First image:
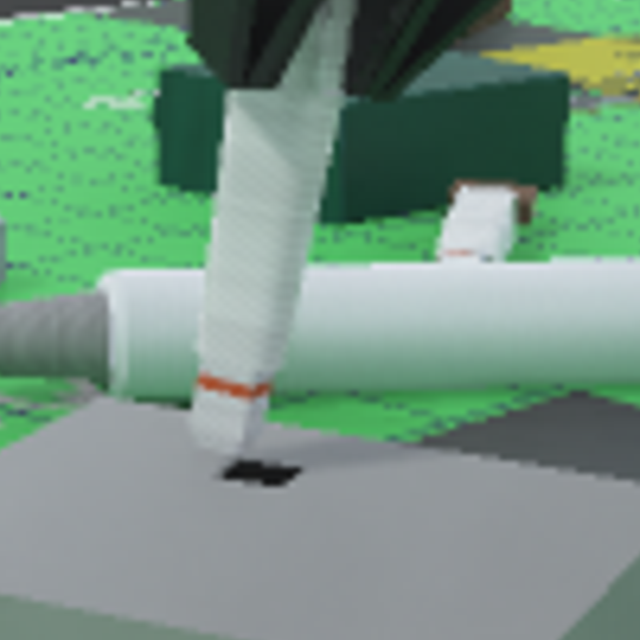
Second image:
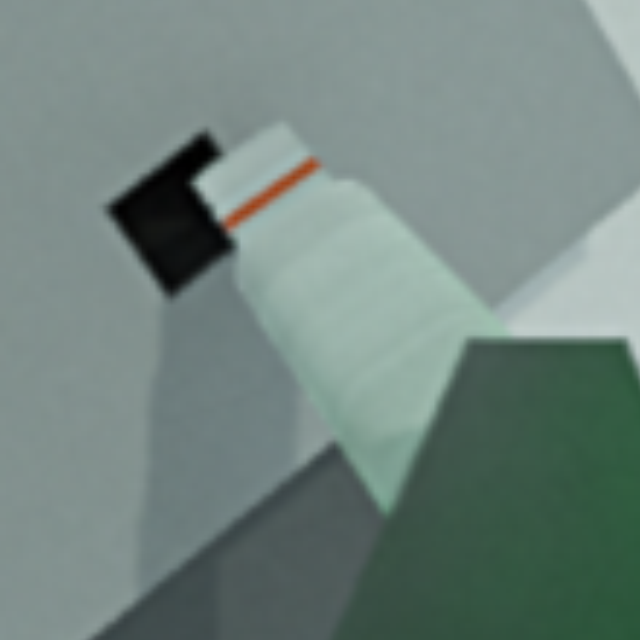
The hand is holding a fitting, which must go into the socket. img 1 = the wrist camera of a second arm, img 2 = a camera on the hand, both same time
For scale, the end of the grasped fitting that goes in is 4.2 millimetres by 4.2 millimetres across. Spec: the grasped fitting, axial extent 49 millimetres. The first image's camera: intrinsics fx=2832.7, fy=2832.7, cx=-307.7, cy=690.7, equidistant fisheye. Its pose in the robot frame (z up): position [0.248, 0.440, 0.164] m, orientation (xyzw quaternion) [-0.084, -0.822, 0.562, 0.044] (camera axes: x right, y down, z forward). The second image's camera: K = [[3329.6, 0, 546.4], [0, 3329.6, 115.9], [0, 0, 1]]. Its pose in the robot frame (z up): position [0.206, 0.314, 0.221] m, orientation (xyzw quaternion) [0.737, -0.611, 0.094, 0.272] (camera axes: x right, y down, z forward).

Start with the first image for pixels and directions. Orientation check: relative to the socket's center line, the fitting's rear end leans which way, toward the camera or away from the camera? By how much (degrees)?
3 degrees away

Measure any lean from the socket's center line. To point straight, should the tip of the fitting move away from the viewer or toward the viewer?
away

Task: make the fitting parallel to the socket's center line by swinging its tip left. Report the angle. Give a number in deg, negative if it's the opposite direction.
-8

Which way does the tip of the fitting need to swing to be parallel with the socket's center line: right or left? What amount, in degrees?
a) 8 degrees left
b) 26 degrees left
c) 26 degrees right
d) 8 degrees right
d

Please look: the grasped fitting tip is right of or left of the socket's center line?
Left

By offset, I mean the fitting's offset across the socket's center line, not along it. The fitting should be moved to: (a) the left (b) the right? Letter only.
b
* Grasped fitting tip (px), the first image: (222, 446)
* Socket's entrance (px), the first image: (260, 473)
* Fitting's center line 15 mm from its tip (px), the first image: (259, 246)
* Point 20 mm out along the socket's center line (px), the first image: (270, 202)
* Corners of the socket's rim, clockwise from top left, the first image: (217, 476), (242, 460), (302, 469), (278, 486)
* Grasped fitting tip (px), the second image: (252, 175)
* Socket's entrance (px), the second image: (187, 215)
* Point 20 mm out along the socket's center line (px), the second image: (403, 391)
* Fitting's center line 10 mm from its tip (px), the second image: (346, 292)
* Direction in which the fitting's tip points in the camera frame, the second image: [-0.43, -0.43, 0.80]
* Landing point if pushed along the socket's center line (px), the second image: (235, 162)
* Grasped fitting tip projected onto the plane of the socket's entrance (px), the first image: (222, 469)

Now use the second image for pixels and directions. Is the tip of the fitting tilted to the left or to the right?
The tip is tilted to the right.

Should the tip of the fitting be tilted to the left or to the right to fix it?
The tip should be tilted to the left.
